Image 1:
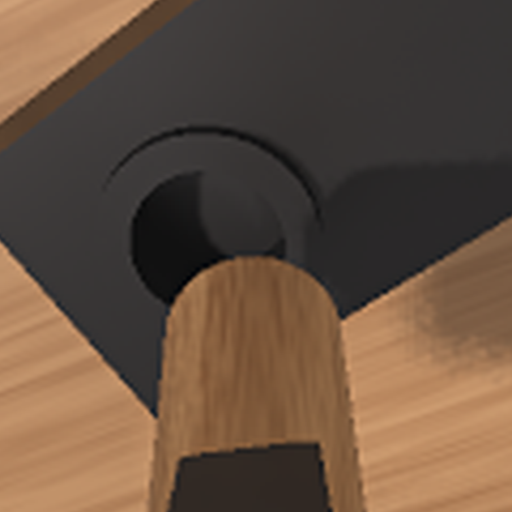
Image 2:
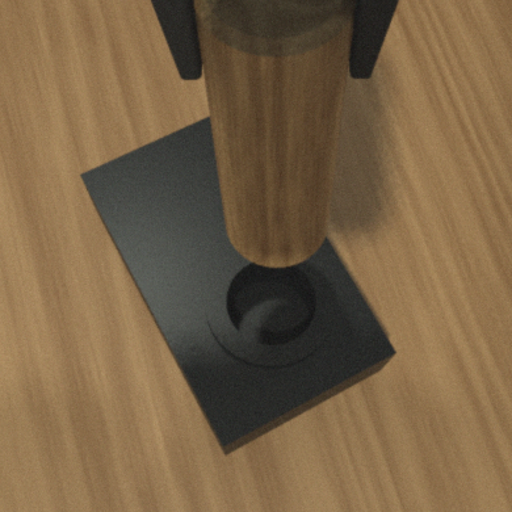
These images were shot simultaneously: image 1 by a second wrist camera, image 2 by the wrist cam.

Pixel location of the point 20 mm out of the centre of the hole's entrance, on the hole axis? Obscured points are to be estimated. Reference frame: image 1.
[192, 307]
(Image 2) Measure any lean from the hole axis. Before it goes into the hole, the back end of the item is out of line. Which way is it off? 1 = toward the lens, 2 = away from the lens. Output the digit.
2
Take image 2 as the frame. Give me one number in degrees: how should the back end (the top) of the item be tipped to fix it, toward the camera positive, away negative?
+4.9°
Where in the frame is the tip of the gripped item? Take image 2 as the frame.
[276, 224]
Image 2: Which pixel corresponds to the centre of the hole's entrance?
[271, 301]
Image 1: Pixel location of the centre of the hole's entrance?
[207, 247]
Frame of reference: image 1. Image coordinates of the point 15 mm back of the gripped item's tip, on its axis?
[254, 385]
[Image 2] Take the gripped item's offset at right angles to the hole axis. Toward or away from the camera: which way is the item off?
Away from the camera
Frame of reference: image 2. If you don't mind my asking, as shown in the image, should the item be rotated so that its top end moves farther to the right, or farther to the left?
Its top end should move 3.6° farther to the right.
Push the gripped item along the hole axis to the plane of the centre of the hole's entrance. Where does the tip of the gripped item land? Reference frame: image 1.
[268, 241]
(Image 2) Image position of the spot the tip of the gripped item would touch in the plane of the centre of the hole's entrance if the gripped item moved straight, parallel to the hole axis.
[271, 267]
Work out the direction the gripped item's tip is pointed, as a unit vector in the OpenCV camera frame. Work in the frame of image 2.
[0.00, 0.37, 0.93]
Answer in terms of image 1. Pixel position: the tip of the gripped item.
[253, 335]
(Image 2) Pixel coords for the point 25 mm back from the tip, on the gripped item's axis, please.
[276, 164]
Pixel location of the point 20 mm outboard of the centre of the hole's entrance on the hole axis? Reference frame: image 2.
[274, 276]
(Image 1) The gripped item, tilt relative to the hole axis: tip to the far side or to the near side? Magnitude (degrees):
4.5 degrees to the far side
